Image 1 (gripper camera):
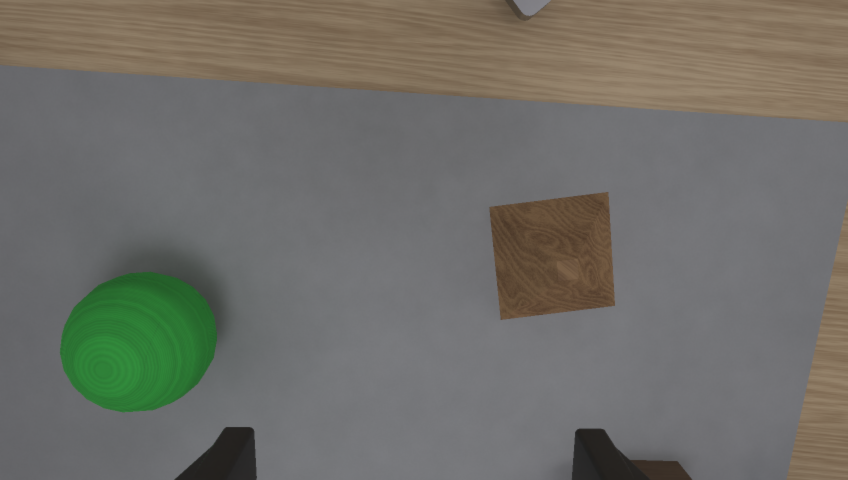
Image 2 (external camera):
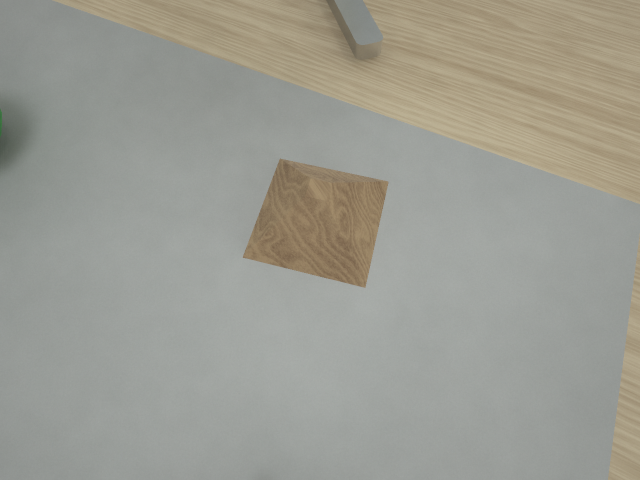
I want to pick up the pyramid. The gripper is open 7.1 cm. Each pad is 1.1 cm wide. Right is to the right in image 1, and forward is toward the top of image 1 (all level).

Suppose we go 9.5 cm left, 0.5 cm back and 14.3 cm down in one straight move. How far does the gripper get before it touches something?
About 11.6 cm
